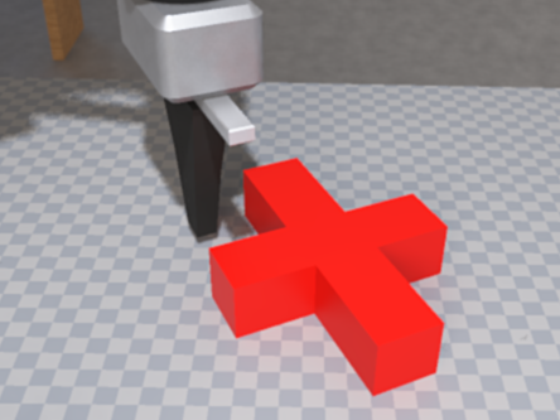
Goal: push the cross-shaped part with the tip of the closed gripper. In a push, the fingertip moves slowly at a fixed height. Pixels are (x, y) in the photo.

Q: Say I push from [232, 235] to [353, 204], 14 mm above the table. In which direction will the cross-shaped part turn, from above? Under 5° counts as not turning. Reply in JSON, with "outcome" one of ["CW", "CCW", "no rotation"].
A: {"outcome": "CW"}
